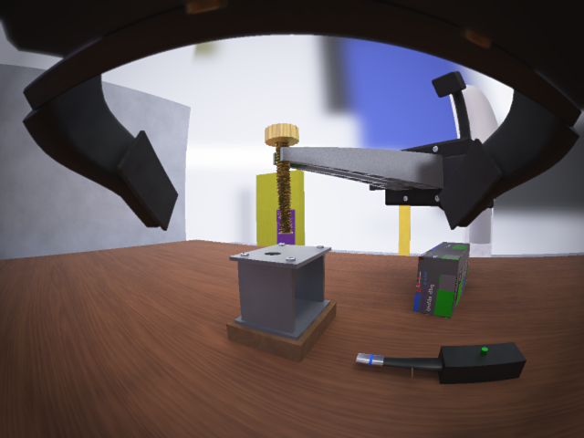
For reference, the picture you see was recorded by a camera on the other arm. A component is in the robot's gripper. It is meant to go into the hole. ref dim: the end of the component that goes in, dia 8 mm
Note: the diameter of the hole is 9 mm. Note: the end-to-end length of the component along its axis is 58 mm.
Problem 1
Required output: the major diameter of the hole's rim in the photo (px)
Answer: 17
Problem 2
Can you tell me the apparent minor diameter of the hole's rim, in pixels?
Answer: 3
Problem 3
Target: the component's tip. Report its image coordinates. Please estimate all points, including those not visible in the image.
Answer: (285, 233)
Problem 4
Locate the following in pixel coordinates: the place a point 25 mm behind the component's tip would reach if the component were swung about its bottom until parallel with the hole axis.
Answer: (285, 186)
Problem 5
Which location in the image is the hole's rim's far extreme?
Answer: (272, 252)
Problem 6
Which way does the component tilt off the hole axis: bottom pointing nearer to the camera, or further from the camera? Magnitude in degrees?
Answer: 2 deg nearer
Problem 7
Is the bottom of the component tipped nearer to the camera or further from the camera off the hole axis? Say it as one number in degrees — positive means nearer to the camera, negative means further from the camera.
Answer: 2
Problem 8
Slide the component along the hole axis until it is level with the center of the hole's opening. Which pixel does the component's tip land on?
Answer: (286, 252)
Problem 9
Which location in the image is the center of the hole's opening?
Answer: (272, 253)
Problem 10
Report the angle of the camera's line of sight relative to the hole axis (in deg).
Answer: 80
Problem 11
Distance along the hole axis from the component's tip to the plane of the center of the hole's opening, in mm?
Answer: 10 mm
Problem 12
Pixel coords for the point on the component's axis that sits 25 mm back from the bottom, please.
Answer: (283, 186)
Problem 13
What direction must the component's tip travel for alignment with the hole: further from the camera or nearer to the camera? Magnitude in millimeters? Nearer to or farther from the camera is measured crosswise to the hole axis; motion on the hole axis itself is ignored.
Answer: Hard to tell from this view: somewhere between 12 mm nearer and 0 mm. A closer look or another angle would help.
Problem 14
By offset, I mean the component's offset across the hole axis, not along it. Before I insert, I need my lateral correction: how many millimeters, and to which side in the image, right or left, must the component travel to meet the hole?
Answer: 7 mm, left
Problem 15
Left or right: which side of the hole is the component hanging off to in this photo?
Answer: right
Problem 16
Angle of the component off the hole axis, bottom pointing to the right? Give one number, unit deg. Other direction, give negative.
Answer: 2
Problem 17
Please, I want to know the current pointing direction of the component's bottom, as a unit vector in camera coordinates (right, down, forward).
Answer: [0.04, 1.00, 0.00]
